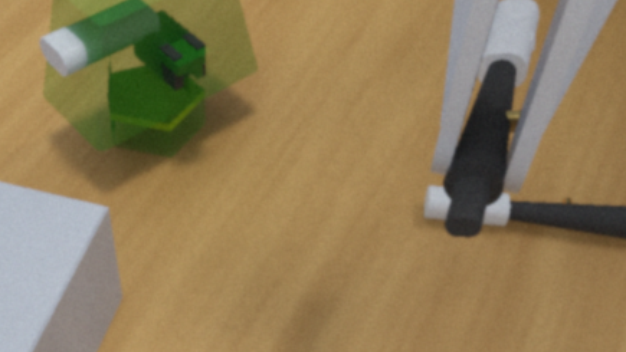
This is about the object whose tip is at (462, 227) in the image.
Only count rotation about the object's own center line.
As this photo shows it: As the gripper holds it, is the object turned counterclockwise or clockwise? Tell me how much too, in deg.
counterclockwise, 18 degrees
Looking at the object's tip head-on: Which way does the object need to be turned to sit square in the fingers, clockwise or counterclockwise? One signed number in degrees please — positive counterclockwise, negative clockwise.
-18
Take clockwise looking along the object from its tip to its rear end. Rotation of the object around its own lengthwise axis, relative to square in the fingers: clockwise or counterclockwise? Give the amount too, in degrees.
counterclockwise, 18 degrees
